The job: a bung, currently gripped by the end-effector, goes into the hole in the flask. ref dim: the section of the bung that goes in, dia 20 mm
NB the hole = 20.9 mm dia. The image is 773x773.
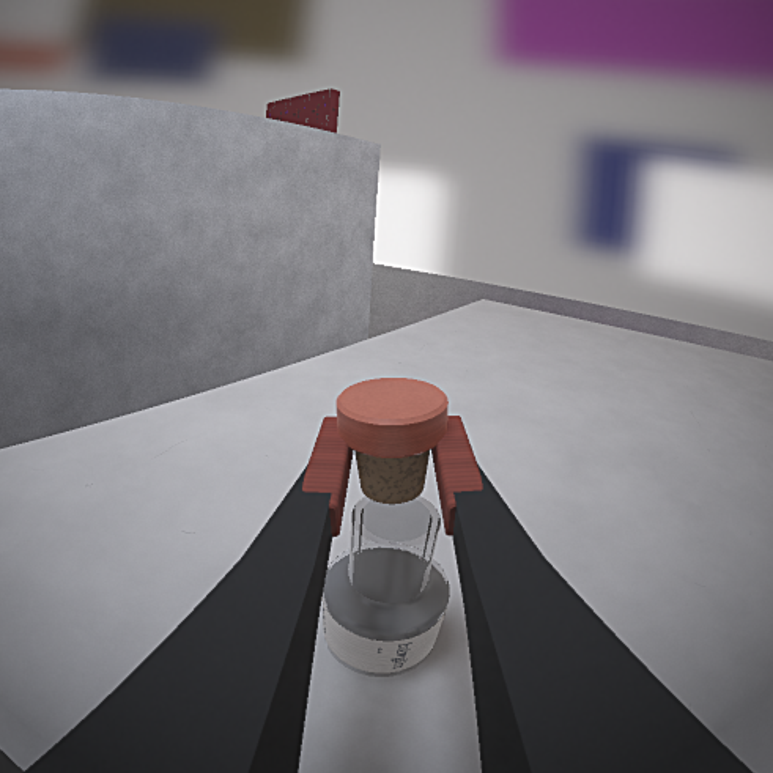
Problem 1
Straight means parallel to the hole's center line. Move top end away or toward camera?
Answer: toward
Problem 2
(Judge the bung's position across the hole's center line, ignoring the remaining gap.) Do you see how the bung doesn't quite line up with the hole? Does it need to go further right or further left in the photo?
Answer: It needs to go further right.
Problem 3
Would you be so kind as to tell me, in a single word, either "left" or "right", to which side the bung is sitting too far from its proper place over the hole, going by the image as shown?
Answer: left
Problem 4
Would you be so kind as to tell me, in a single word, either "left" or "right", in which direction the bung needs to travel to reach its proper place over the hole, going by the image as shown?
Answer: right
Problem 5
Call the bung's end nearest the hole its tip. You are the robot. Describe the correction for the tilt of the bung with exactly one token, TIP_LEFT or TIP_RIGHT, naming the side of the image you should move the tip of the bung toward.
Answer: TIP_LEFT
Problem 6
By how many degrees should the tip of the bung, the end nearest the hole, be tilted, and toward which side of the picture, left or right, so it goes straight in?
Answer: 5.2° to the left
